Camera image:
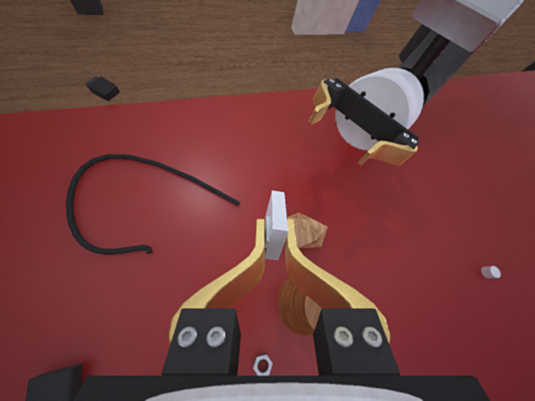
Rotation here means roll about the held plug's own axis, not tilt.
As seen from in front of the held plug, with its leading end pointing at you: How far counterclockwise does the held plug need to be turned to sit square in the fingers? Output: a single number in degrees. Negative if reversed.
-11.1

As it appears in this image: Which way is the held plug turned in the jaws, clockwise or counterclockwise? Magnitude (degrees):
11.1 degrees clockwise

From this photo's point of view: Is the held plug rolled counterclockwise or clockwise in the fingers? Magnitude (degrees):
11.1 degrees clockwise

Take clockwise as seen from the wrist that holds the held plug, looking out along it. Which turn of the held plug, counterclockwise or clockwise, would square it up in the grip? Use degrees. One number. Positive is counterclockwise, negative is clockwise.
11.1
